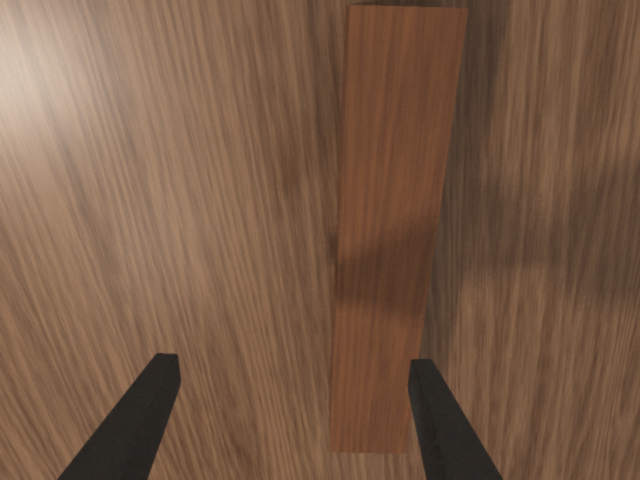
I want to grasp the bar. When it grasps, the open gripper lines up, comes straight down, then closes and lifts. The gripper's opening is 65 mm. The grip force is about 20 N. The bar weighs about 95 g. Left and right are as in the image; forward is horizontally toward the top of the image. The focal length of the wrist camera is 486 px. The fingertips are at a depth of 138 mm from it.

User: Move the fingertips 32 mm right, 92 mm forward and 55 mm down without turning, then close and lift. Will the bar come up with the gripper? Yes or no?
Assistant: Yes

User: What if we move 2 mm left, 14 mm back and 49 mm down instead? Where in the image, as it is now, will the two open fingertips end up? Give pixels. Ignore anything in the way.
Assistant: (211, 310) and (379, 314)

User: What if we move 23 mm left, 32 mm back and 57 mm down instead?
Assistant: (170, 336) and (326, 340)

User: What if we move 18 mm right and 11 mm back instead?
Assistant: (244, 396) and (466, 401)

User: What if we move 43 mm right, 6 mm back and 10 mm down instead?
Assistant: (332, 362) and (542, 366)

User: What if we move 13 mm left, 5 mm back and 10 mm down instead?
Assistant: (148, 361) and (361, 365)

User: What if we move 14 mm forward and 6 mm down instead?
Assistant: (179, 316) and (409, 321)

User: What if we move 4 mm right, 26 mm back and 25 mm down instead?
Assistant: (220, 379) and (404, 383)

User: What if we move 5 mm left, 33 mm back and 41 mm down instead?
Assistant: (205, 364) and (373, 368)
